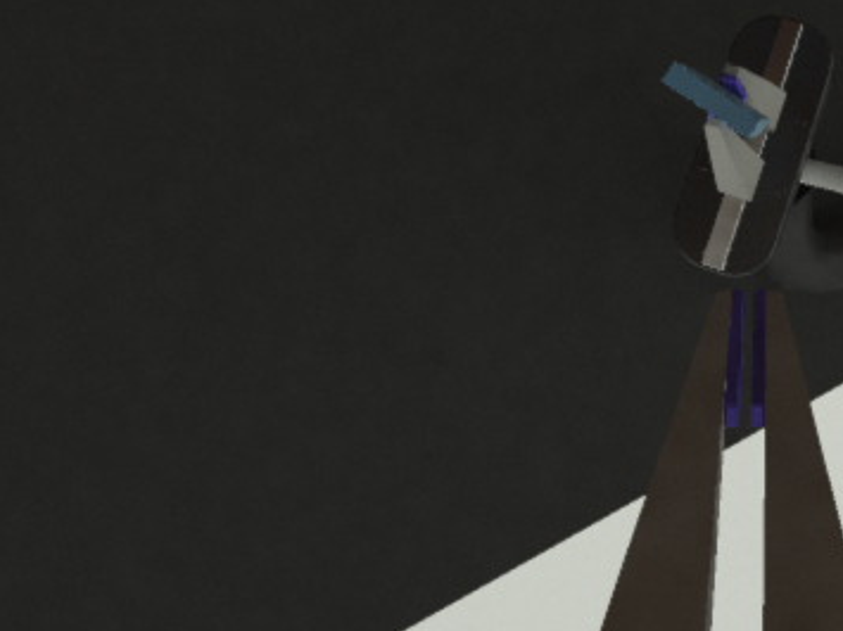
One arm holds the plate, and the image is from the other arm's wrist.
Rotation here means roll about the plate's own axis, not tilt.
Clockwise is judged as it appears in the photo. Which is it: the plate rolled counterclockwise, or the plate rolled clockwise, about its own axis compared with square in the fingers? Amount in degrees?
clockwise, 16°
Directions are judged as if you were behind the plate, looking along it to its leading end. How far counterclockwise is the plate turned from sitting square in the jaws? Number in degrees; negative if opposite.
16
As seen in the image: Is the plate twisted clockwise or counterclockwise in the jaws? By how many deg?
clockwise, 16°
